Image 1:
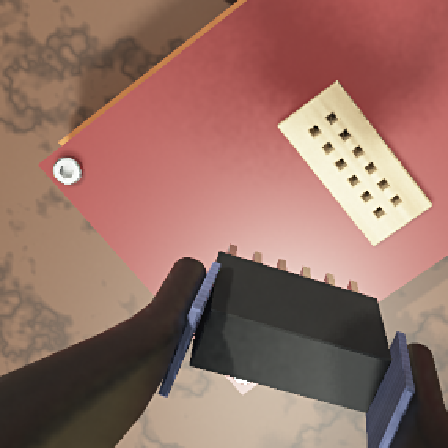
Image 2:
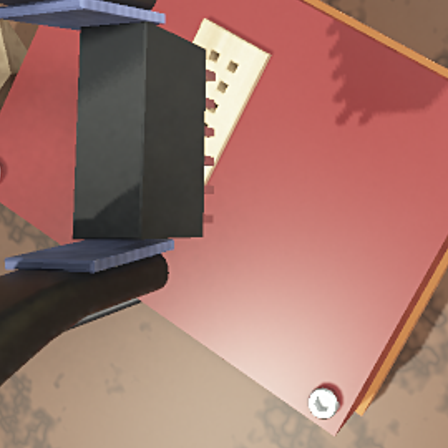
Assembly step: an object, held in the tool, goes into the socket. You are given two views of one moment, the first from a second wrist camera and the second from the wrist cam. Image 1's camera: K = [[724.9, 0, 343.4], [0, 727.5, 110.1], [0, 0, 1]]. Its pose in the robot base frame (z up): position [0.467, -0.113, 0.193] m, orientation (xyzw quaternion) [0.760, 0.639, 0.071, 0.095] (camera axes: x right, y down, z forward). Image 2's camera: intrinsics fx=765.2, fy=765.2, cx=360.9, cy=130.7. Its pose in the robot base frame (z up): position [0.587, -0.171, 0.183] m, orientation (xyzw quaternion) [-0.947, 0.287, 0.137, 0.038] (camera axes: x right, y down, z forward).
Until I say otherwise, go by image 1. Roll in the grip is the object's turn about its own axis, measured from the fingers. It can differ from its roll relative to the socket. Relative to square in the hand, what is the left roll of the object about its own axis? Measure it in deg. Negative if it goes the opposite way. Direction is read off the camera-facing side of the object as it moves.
0
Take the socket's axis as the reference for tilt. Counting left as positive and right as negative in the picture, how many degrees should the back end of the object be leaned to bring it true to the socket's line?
6°
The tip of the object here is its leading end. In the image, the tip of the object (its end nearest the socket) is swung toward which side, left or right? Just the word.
left
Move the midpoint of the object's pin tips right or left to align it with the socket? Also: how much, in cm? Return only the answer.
right, 1.2 cm
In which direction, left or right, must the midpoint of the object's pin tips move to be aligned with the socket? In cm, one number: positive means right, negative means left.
1.2
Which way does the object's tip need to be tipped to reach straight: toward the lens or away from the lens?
Away from the lens, by 3°.
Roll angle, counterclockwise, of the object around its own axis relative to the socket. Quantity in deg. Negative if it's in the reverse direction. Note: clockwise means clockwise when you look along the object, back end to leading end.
31
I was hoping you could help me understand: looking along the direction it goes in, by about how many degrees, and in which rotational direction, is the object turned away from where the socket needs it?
31° counterclockwise
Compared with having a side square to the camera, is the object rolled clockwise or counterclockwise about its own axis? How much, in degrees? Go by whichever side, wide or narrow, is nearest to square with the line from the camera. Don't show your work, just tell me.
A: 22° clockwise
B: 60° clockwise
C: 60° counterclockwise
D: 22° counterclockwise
A
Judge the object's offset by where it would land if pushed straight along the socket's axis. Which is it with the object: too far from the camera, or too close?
Too far from the camera, 14 mm.
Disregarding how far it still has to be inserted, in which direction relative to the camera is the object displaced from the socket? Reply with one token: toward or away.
away
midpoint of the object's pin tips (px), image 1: (288, 277)
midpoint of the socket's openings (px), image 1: (356, 166)
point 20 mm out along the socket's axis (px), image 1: (356, 196)
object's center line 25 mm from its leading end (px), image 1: (291, 354)
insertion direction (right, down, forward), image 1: [0.01, -0.23, 0.97]
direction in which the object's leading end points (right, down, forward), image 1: [-0.09, -0.30, 0.95]
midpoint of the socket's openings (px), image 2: (197, 111)
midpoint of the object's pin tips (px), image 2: (197, 147)
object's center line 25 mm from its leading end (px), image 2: (118, 131)
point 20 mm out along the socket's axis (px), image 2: (148, 109)
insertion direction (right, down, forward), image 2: [0.28, -0.01, 0.96]
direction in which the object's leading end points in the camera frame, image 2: [0.26, 0.12, 0.96]
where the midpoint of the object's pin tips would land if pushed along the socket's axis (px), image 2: (268, 143)
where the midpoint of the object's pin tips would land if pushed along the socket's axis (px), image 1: (300, 217)
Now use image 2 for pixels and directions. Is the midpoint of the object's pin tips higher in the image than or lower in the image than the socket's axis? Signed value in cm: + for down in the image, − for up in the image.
0.7
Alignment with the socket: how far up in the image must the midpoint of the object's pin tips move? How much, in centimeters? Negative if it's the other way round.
0.7
